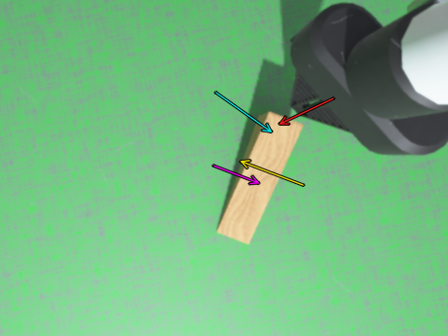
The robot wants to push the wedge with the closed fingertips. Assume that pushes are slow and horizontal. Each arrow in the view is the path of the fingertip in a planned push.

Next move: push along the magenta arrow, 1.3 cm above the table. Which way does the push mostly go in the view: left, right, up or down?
right

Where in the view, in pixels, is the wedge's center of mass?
[262, 162]

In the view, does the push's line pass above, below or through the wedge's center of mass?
Below it

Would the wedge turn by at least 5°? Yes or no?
Yes
